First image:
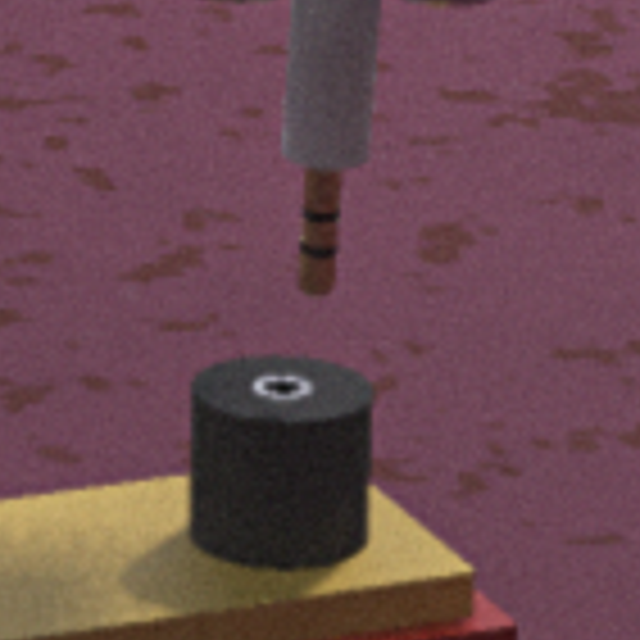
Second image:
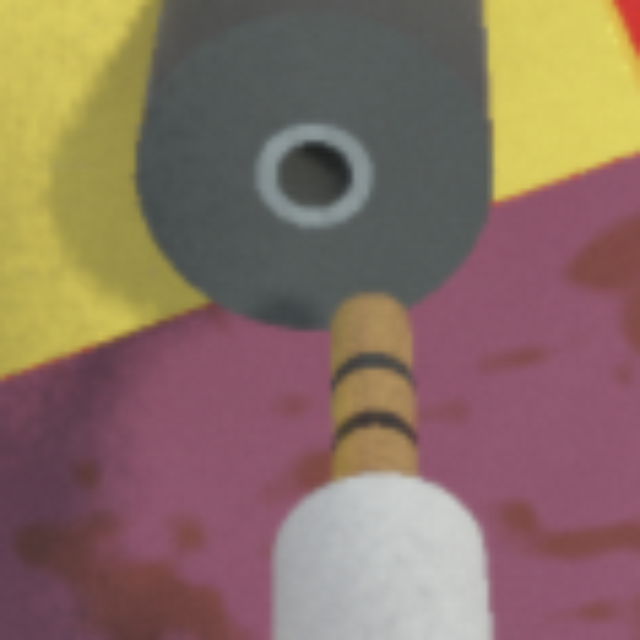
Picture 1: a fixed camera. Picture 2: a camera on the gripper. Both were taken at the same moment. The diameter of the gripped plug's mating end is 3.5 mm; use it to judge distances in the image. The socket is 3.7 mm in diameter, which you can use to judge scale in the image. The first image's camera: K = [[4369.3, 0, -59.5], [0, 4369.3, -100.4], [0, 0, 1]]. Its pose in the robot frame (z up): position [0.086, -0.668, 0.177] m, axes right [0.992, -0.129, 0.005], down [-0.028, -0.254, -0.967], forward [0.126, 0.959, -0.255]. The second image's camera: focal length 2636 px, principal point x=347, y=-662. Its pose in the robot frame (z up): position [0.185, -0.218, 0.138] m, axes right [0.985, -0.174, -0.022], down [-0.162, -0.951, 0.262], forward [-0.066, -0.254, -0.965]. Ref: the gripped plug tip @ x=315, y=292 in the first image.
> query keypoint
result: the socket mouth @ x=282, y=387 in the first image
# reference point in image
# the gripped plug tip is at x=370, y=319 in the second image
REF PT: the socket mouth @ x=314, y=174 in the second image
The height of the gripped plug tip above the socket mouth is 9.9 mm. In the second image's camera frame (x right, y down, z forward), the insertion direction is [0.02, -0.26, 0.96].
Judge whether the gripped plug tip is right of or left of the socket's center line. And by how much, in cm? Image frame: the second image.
Right, 0.28 cm

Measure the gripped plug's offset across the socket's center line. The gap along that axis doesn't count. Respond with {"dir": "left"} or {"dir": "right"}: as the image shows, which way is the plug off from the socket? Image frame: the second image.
{"dir": "right"}

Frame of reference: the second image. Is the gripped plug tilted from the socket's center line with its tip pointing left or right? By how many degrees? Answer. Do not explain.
Left, 2°

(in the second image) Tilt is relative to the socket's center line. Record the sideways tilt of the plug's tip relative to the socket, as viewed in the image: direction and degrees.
Left, 2°

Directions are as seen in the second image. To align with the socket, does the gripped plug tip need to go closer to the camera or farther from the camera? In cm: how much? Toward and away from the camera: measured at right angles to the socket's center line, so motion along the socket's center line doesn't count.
Closer, 0.07 cm

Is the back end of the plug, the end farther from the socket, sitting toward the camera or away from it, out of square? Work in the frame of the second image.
Away from it
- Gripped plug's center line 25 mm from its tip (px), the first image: x=333, y=42
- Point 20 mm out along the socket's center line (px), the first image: x=287, y=186
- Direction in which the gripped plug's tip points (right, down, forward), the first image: [-0.04, 0.95, 0.31]
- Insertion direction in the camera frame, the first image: [-0.01, 0.97, 0.26]
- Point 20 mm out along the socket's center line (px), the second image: x=297, y=455
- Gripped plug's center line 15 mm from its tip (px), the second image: x=379, y=579
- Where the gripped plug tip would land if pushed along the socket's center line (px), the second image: x=373, y=190
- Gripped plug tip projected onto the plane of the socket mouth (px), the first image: x=312, y=391

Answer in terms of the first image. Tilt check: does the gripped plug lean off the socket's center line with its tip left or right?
Left

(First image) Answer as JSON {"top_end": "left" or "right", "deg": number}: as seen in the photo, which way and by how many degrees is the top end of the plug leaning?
{"top_end": "right", "deg": 2}
